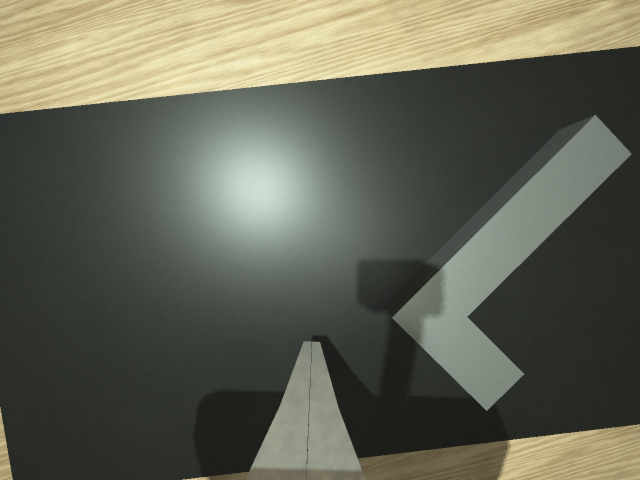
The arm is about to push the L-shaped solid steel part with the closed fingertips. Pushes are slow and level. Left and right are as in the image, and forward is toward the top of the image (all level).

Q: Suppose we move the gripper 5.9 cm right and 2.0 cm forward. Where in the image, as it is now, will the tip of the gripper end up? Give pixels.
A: [430, 304]

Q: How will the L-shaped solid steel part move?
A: It slides along with almost no turn.

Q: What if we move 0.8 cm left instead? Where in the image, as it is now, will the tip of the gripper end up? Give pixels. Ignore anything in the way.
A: [295, 345]

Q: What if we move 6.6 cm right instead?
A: [442, 344]
